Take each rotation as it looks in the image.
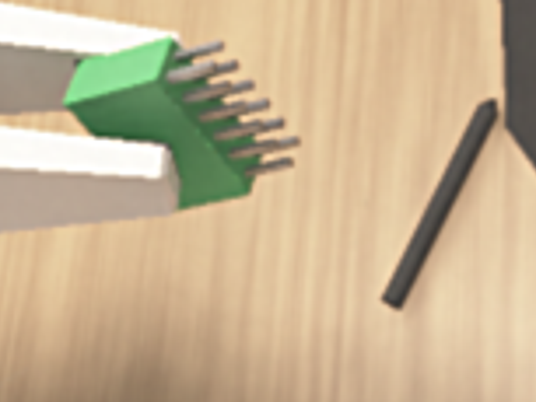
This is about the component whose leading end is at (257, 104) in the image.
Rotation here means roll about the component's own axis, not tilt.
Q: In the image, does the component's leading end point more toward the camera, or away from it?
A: toward
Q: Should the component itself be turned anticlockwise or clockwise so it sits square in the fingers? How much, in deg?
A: anticlockwise, 15.3°
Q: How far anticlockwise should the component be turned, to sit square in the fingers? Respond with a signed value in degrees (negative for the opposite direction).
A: 15.3
